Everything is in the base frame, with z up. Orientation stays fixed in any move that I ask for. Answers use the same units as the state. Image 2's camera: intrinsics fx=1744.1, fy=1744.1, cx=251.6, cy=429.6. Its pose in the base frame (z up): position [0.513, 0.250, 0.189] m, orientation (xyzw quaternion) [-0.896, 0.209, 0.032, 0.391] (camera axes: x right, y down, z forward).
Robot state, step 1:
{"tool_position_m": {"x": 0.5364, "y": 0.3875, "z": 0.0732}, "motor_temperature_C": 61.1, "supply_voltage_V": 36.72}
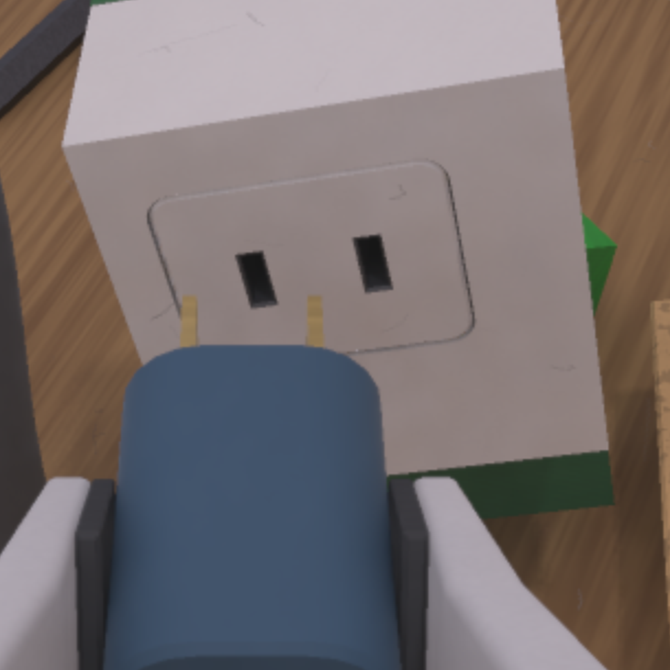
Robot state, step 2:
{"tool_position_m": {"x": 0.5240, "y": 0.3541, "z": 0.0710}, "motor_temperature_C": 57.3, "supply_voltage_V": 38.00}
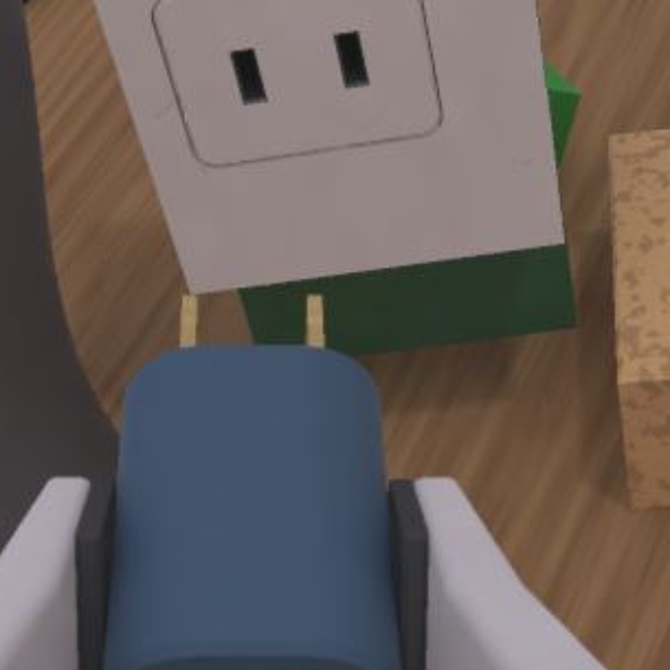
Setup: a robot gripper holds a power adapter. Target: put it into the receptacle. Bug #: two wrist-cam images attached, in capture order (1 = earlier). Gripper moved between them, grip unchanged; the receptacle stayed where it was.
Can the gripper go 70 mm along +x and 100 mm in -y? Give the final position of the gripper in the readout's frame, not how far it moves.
{"x": 0.5940, "y": 0.2541, "z": 0.0710}
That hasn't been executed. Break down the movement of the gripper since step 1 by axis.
{"x": -0.0124, "y": -0.0334, "z": -0.0022}
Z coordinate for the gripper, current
0.0710 m
